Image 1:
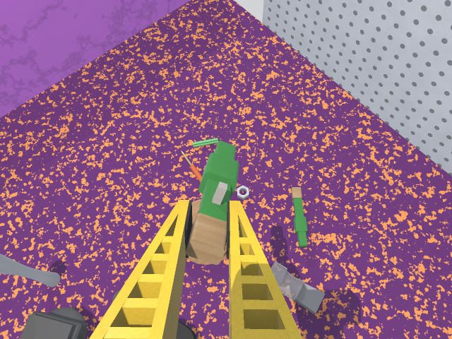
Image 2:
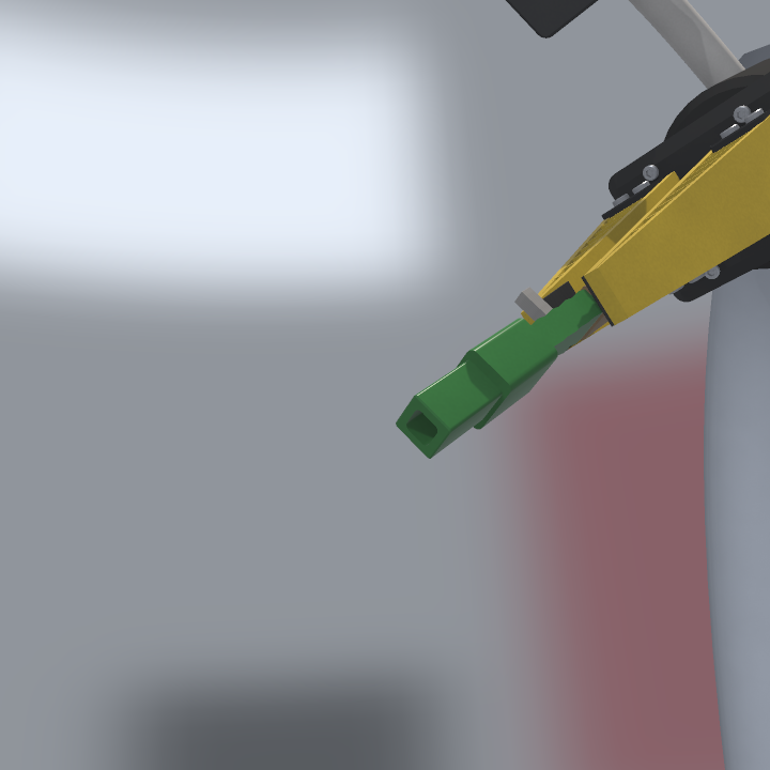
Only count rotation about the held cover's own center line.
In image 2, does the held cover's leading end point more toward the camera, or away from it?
Toward
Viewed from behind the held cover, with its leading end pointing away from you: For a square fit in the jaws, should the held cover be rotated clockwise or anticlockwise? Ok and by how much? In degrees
18.9 degrees anticlockwise
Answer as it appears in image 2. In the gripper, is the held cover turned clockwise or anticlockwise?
Anticlockwise
